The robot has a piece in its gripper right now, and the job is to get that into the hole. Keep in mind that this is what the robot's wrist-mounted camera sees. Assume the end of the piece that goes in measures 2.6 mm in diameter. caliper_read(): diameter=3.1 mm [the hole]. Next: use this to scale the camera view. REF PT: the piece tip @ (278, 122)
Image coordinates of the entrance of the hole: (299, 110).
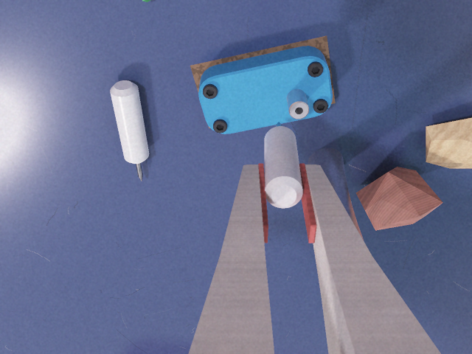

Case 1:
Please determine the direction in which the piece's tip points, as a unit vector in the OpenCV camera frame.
[0.04, -0.51, 0.86]

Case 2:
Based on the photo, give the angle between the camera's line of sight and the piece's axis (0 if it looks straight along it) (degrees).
24.4

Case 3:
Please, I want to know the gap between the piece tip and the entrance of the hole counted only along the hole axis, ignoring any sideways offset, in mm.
0.2

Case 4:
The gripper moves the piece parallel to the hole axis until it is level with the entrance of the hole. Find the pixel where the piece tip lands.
(278, 121)

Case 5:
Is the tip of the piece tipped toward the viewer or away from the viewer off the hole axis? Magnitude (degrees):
6.1 deg away

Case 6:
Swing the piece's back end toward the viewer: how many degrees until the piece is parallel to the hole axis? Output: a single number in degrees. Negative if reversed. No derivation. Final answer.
-6.1

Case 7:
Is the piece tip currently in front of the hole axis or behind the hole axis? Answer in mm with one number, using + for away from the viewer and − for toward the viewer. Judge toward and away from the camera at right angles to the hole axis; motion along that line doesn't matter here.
3.1

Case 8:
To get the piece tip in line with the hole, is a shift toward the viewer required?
yes

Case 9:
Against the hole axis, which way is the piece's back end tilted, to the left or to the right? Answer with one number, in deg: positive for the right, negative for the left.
-1.3
